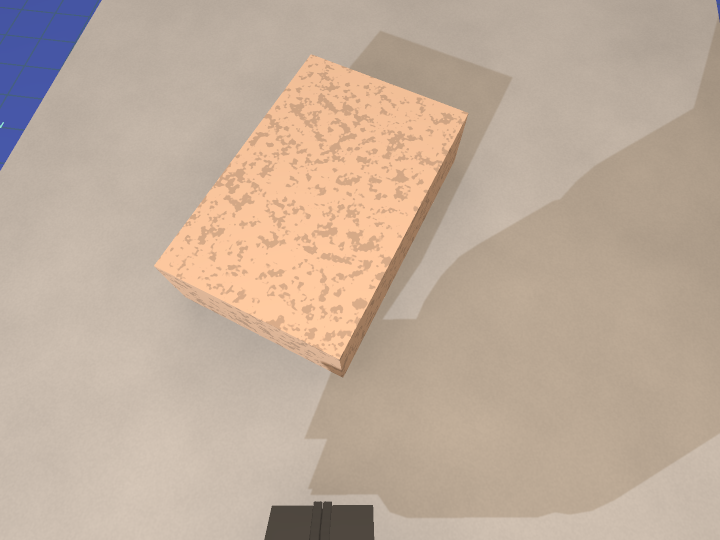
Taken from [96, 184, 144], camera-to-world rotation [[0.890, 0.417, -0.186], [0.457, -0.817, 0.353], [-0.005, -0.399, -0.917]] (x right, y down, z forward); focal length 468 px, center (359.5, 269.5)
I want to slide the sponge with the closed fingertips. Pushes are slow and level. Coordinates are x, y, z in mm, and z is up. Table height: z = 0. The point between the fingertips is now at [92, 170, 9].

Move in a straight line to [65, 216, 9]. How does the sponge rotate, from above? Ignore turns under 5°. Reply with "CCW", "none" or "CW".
none

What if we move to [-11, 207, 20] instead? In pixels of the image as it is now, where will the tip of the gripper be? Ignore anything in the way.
[82, 222]

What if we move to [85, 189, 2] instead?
[335, 433]
